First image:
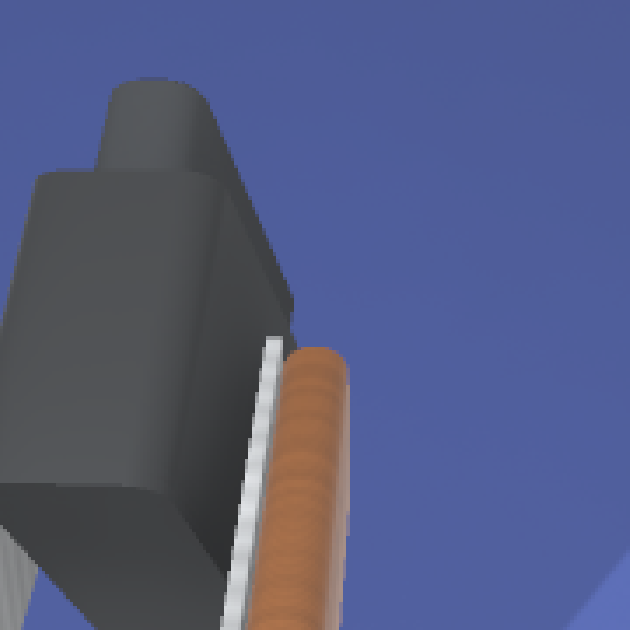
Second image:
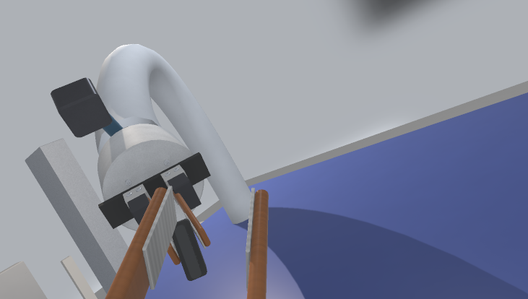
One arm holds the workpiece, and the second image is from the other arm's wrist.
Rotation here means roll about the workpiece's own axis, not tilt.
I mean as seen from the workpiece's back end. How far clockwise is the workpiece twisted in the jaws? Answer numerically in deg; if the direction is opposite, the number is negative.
-9
